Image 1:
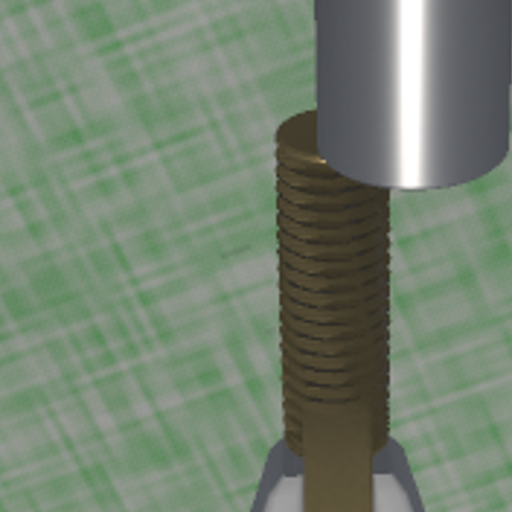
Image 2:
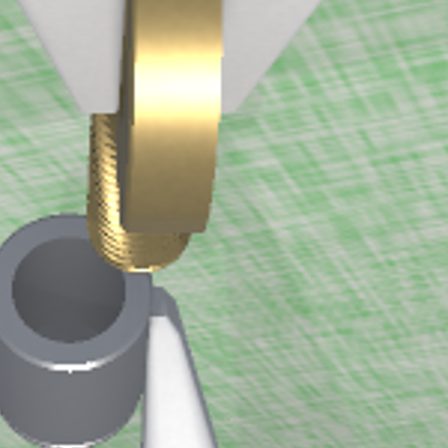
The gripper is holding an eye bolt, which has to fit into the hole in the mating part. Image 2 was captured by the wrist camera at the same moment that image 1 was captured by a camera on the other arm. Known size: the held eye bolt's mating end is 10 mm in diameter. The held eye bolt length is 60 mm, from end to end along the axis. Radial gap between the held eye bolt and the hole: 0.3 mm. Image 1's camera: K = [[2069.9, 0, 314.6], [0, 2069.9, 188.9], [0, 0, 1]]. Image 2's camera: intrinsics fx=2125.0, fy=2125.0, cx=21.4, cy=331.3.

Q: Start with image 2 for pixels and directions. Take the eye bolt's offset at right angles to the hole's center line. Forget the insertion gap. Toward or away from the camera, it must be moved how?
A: Toward the camera
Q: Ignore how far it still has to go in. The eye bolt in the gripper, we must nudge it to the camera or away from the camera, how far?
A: To the camera, 6.2 mm.
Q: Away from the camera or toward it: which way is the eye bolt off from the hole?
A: away
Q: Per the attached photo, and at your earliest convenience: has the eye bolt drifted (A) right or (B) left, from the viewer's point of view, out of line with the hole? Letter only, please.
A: A
